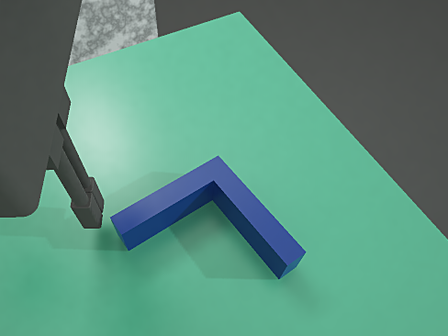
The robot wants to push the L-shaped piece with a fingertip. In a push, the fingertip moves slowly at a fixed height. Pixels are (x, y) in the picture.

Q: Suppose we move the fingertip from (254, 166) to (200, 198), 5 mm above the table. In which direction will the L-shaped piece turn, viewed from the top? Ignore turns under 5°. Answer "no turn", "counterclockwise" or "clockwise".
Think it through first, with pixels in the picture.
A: In the picture, it goes mostly left.
The center of mass is at (210, 212). Projected to the push's height, it's at (210, 217).
The push's line passes above the center of mass.
Pushing left, above the center of mass, turns it counterclockwise.
Answer: counterclockwise
